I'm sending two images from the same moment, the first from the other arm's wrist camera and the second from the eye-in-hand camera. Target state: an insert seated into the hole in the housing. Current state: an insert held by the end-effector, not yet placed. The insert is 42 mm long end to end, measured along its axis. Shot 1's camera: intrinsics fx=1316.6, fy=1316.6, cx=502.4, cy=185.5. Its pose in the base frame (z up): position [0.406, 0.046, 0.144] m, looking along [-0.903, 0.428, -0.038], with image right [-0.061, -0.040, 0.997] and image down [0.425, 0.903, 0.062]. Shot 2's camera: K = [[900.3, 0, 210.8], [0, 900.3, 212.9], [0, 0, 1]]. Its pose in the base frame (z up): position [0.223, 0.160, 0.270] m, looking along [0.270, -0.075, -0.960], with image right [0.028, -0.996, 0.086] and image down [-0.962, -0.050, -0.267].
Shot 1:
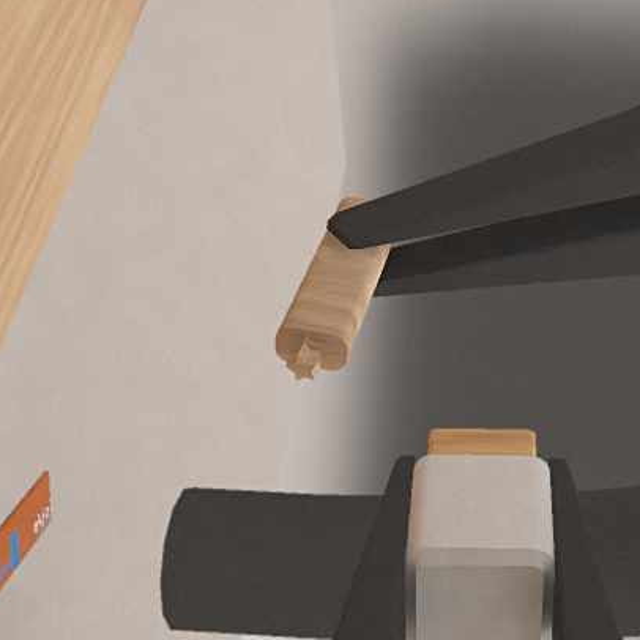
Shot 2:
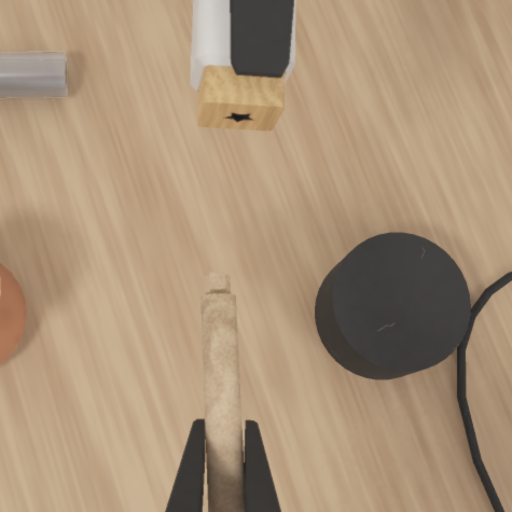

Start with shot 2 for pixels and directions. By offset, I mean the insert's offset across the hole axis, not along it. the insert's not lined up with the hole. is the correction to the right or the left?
to the right

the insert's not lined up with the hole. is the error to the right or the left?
to the left

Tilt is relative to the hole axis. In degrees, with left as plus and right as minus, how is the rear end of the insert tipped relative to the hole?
-4°

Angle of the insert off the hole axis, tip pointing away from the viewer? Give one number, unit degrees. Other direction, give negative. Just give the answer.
7

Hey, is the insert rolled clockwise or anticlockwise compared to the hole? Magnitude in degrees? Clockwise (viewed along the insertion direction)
7 deg anticlockwise

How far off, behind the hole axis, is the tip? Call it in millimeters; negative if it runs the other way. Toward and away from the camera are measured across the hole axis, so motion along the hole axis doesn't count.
24.6

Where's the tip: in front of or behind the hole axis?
Behind
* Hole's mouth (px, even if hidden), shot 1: (481, 471)
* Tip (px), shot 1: (302, 369)
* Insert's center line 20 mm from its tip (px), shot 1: (336, 290)
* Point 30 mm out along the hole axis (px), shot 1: (484, 339)
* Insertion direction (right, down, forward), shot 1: [0.00, 0.43, -0.90]
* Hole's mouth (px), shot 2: (239, 117)
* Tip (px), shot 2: (217, 274)
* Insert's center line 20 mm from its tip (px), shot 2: (221, 386)
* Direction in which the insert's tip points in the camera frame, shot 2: [-0.04, -0.94, 0.33]
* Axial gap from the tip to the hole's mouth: 21.7 mm
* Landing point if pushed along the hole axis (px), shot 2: (221, 158)
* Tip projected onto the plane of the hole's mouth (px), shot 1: (278, 468)

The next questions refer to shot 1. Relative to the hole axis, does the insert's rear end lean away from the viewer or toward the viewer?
Toward

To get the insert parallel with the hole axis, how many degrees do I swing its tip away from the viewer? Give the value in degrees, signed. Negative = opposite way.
-4
